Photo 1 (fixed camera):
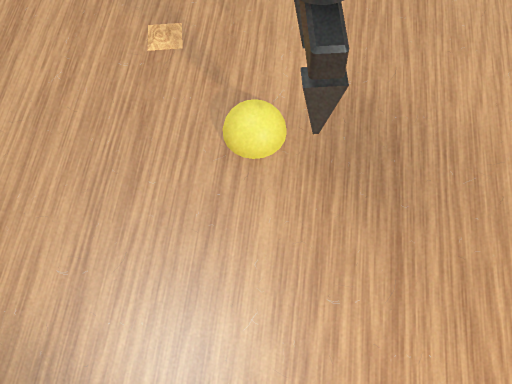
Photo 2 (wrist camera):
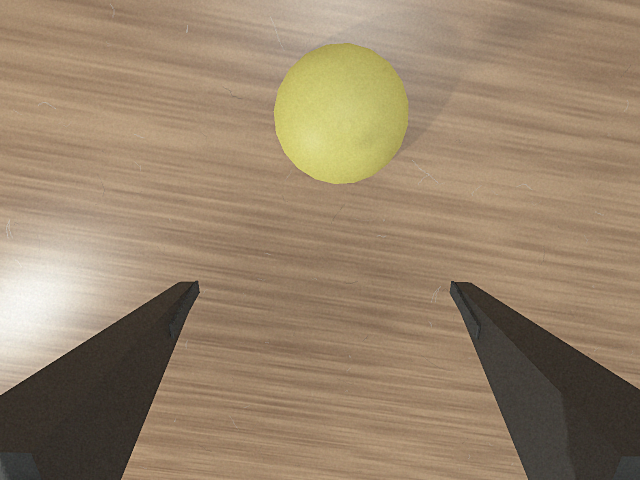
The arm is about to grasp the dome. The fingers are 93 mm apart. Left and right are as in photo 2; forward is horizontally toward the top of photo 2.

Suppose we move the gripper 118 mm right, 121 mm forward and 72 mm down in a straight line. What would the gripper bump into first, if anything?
Nothing
